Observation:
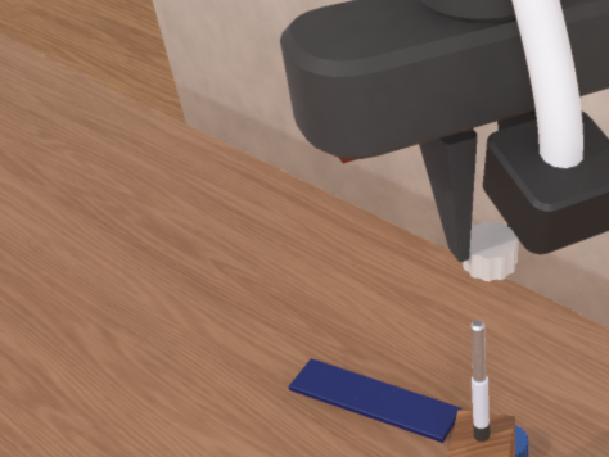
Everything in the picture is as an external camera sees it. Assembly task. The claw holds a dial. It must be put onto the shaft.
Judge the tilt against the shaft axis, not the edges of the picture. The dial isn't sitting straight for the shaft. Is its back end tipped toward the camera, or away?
Toward

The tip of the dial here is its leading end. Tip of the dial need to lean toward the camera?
Yes

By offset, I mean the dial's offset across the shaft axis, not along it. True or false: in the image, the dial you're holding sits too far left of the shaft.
False

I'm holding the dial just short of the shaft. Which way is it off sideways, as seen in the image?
Right.

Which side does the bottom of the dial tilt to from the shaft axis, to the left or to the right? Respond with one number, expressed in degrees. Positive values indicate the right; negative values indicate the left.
-2

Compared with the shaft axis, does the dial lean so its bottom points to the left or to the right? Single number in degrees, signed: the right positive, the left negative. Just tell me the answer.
-2

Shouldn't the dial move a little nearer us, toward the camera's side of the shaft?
Yes

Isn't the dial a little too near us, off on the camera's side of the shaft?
No

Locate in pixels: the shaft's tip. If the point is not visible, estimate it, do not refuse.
(477, 323)

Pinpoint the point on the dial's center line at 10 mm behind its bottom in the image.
(490, 244)

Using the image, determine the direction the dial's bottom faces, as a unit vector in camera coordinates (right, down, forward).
[-0.03, 0.73, 0.68]

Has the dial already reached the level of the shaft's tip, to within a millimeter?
Yes

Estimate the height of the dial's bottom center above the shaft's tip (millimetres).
0.9 mm

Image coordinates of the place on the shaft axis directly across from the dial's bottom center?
(477, 321)

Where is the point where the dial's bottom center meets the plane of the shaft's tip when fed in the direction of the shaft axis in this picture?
(489, 263)
